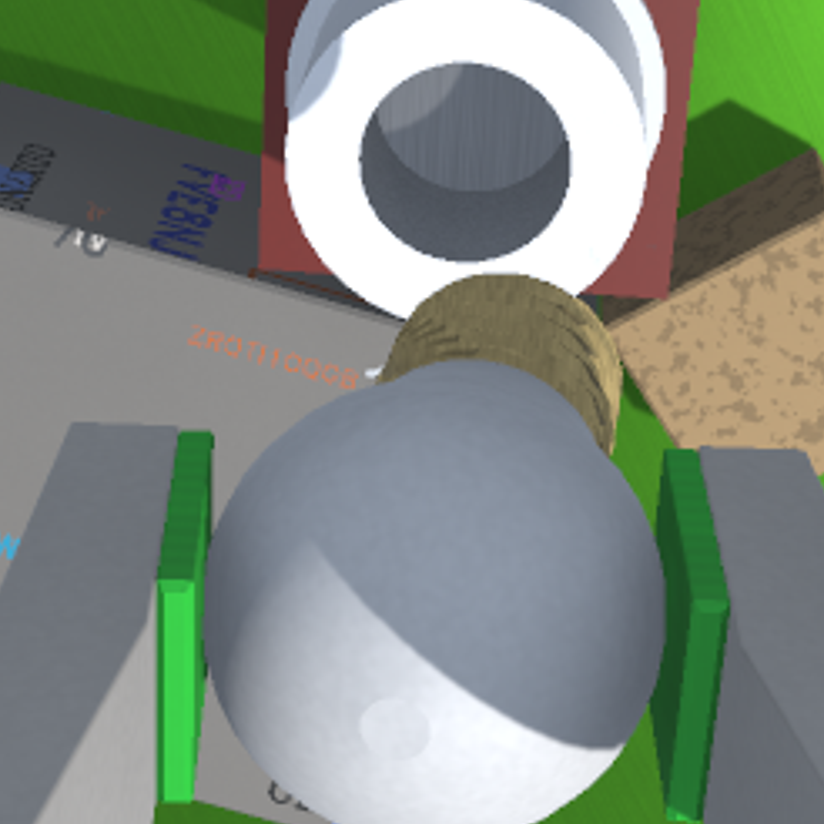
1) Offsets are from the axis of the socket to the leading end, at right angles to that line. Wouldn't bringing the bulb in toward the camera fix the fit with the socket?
Yes
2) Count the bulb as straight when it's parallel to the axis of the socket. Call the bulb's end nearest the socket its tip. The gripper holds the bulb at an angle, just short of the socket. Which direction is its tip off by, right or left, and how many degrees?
Right, 5 degrees
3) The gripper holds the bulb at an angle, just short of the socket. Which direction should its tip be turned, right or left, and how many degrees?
Left, 5 degrees
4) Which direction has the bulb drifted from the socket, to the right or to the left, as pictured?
It has drifted to the right.
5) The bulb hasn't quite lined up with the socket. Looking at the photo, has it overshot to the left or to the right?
It has overshot to the right.
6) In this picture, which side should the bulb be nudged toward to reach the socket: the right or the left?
It should be nudged toward the left.
